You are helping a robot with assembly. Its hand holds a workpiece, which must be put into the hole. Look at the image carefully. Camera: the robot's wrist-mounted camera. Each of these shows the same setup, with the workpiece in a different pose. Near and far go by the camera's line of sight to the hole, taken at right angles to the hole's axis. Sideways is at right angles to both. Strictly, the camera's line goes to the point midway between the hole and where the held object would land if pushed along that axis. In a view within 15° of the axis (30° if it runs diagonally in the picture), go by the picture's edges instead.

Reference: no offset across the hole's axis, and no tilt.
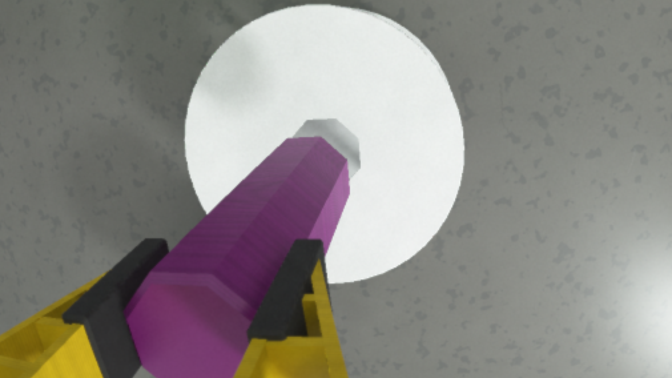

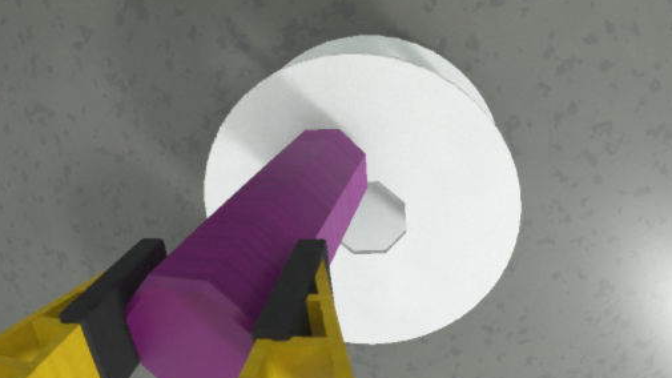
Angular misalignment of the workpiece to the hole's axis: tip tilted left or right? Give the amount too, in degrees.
right, 5°
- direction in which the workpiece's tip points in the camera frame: [0.02, -0.27, 0.96]

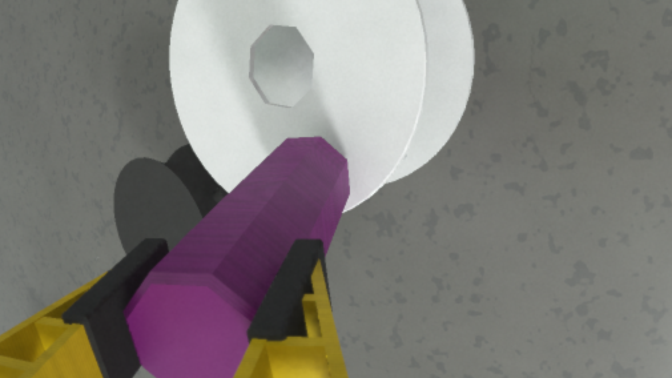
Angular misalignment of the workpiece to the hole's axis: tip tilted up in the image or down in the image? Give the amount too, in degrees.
up, 7°
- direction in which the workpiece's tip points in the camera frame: [-0.06, -0.23, 0.97]

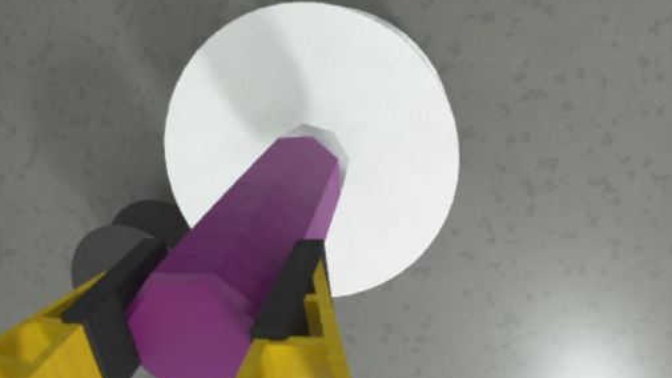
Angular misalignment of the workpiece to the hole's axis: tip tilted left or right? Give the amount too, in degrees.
left, 2°
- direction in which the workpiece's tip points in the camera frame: [-0.09, -0.23, 0.97]

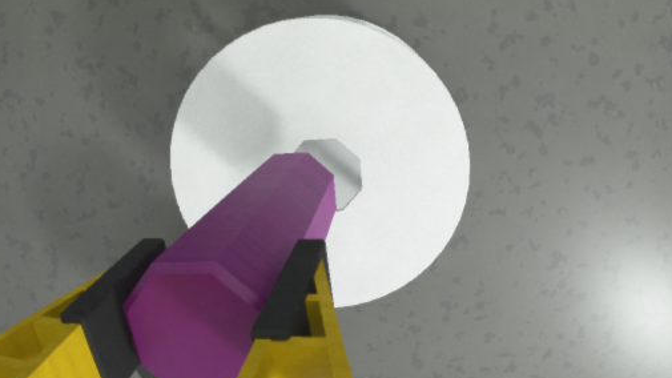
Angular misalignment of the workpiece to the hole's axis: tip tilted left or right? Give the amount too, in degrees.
right, 4°
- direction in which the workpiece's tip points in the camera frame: [-0.11, -0.16, 0.98]
